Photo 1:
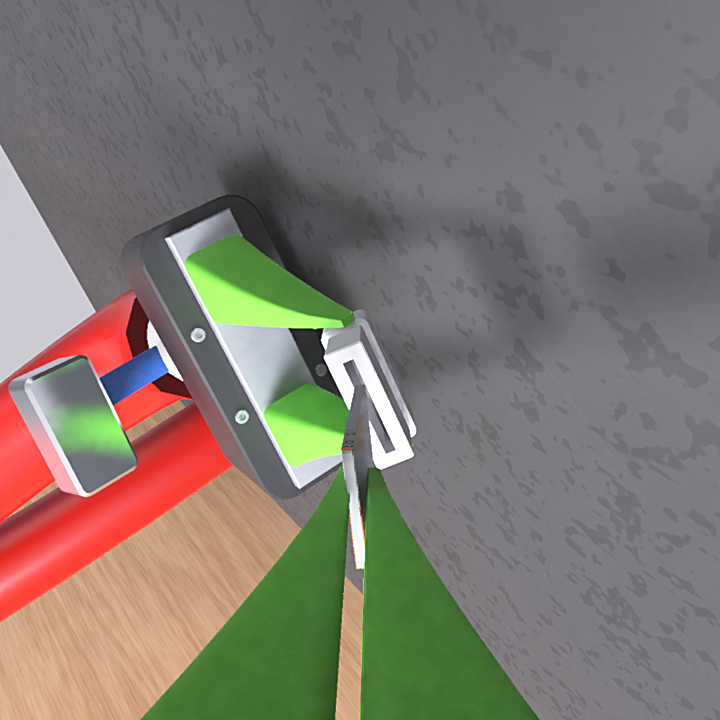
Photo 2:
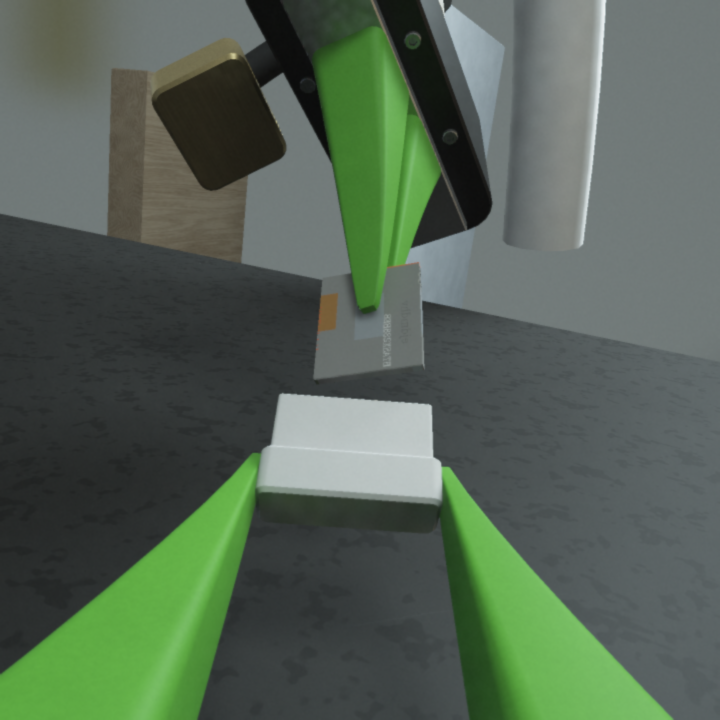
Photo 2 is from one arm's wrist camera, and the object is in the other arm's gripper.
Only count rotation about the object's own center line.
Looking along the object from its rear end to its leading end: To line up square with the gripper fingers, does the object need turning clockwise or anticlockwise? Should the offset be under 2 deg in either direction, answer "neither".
clockwise
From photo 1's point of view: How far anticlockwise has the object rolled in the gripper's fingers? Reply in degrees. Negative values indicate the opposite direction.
10
